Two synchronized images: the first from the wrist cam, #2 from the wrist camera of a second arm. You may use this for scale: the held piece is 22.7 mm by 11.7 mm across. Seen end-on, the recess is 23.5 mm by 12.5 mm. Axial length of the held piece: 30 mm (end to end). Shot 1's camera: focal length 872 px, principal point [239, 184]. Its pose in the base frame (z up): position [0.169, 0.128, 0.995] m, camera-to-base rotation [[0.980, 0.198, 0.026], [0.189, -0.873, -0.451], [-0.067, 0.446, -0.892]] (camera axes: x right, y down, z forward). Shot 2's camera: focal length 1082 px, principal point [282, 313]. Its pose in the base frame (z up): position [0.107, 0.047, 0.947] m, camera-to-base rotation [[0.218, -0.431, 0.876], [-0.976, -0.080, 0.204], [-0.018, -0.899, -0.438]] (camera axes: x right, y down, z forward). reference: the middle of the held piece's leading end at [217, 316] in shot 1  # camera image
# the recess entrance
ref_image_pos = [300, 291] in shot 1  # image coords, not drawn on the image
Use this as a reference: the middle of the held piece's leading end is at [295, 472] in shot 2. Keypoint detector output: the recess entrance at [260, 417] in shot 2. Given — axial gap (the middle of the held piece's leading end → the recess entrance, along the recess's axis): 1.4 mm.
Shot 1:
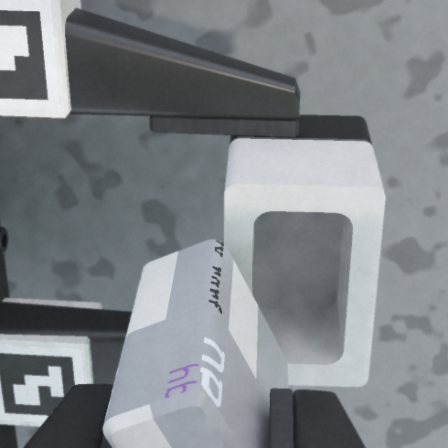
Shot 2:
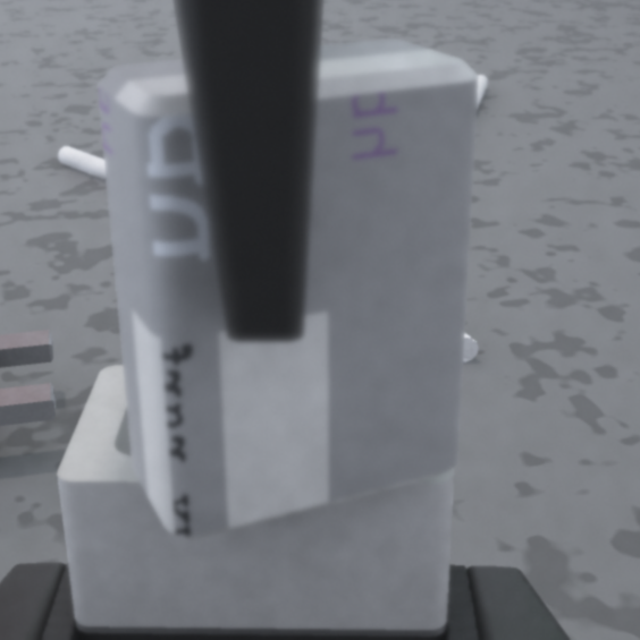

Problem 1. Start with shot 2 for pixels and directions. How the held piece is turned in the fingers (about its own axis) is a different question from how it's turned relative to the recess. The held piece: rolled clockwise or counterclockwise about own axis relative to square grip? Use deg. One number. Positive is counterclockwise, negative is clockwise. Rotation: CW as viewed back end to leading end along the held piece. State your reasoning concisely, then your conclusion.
Across its leading end, its midline runs from [162, 505] to [416, 442]
Square in the fingers, that would run from [157, 472] to [434, 473]
So it's rolled about 25° counterclockwise
=> 25
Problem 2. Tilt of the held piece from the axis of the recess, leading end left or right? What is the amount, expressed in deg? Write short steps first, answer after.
Leading end at [295, 472]
10 mm back along its center line: [292, 353]
If it were straight, that would be at [292, 353]
The difference has a component of 0.0 px right
At about 14.05 px/mm, that's 0.0 / 14.05 = 0.0 mm
Its back end leans asin(0.0 / 10) = 0° that way
=> 0 deg
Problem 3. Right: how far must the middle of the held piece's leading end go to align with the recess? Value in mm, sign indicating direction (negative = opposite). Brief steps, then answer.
Leading end at [295, 472], recess at [260, 417]
Gap along the axis ≈ 1.4 mm
Pushed straight in, it lands at [295, 488]
Its miss has a component of 32.8 px right
Scale that way ≈ 12.49 px/mm
Offset = 32.8 / 12.49 = 2.6 mm
=> -2.6
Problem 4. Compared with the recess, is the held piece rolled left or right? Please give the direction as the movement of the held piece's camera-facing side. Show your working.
Across its leading end, its midline runs from [162, 505] to [416, 442]
Matched to the recess, that would run from [157, 472] to [434, 473]
So it's rolled about 25° right
=> right
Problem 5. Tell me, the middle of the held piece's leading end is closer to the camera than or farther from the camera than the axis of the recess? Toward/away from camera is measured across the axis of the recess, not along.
closer
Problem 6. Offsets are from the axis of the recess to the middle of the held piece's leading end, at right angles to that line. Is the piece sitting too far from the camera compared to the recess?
No
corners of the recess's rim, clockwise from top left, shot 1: [253, 210], [354, 213], [342, 365], [250, 362]
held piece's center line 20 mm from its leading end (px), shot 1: [206, 421]
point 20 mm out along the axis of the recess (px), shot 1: [305, 392]
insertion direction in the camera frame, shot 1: [0.03, -0.44, 0.90]
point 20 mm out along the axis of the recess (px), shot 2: [253, 191]
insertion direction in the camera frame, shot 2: [0.02, 0.91, 0.41]
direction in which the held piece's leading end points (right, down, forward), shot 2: [0.02, 0.91, 0.41]
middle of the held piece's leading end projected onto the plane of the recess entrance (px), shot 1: [217, 309]
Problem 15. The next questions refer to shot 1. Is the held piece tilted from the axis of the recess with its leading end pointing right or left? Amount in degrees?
0 deg
